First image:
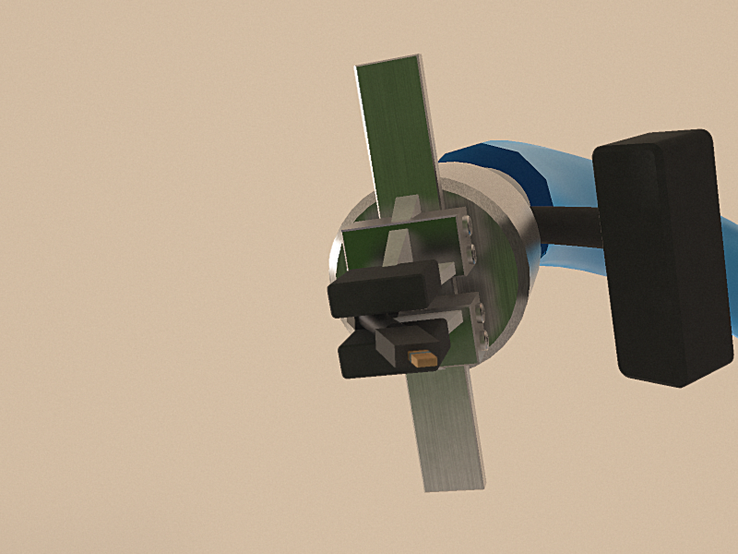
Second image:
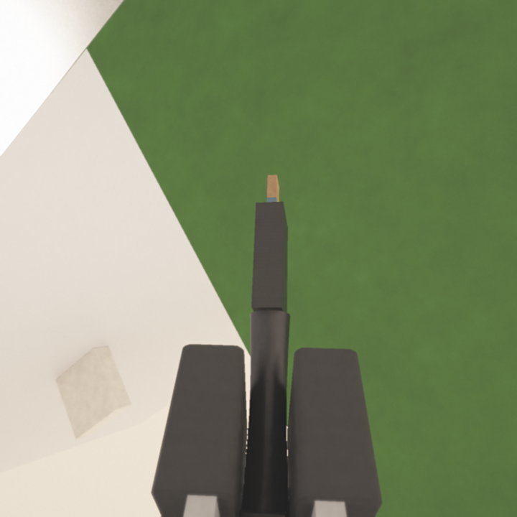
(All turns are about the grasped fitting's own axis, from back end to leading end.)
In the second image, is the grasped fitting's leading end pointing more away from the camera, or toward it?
away
